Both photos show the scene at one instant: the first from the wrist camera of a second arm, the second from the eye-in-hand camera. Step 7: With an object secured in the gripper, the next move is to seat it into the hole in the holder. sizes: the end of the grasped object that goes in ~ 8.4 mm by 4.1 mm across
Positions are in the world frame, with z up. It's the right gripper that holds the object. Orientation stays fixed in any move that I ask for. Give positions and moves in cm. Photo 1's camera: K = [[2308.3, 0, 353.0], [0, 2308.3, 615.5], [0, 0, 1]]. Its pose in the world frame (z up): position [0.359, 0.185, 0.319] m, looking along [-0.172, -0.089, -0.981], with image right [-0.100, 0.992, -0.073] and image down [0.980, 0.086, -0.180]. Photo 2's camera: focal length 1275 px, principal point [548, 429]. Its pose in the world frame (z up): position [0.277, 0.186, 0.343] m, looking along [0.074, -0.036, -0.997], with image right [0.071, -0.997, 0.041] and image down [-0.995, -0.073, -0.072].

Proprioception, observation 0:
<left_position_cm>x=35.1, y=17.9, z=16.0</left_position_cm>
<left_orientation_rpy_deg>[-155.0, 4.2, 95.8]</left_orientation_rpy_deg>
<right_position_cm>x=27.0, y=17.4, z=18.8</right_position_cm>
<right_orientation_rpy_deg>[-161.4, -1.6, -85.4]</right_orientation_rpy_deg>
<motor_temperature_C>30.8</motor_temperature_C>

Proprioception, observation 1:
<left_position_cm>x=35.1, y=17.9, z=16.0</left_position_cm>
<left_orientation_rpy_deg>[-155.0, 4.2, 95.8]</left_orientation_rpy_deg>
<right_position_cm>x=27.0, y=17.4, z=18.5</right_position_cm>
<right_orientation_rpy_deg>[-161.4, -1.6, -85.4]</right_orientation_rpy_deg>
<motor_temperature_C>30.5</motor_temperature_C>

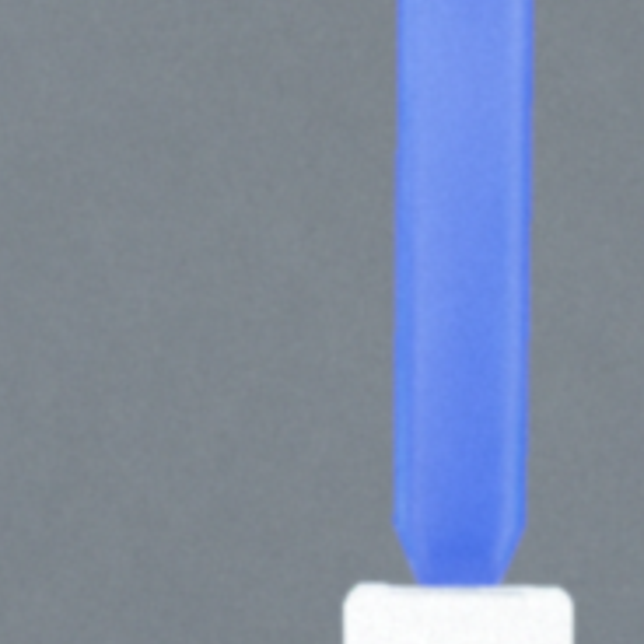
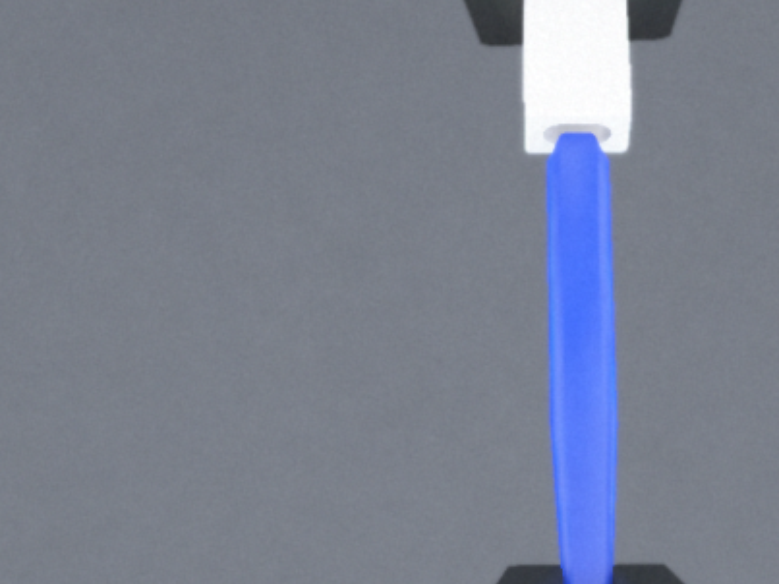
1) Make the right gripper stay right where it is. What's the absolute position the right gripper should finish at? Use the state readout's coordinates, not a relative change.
x=27.0, y=17.4, z=18.5

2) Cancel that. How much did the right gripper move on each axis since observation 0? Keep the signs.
x=0.0, y=0.0, z=-0.3

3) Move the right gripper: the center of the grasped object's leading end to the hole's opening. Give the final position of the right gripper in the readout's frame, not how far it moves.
x=27.0, y=17.4, z=18.5
